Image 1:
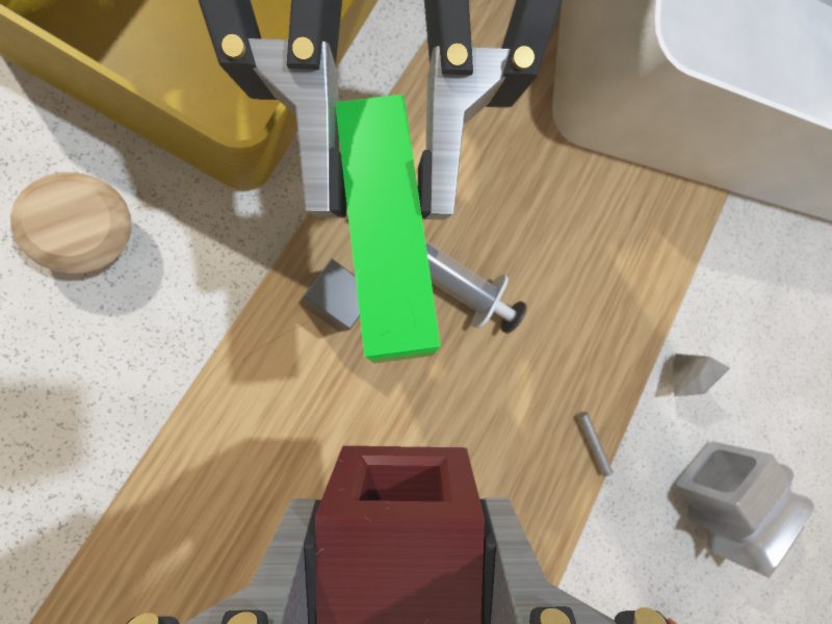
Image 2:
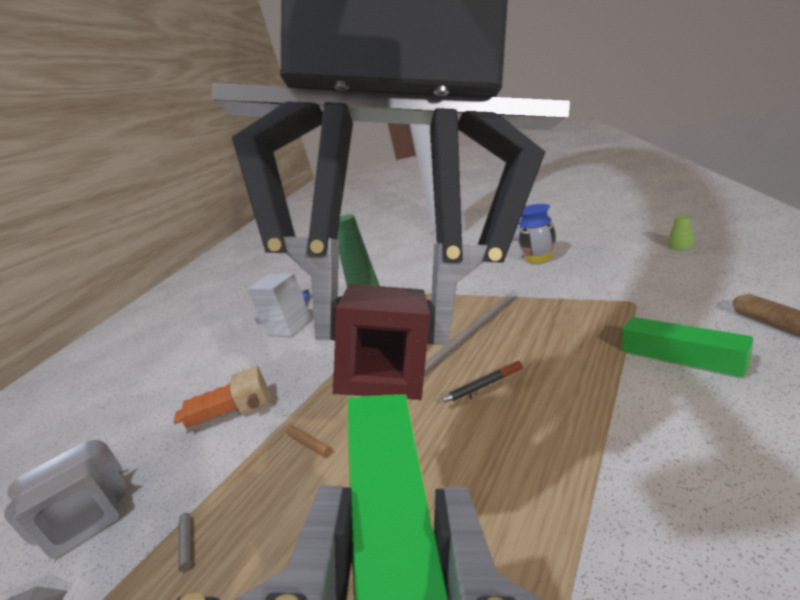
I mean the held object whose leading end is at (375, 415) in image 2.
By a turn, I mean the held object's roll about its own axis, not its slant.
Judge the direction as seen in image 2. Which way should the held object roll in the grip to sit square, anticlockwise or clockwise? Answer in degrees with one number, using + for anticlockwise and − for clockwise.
3
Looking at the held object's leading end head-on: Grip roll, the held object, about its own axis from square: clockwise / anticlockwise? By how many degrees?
3° anticlockwise
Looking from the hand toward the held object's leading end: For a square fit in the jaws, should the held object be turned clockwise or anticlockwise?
anticlockwise
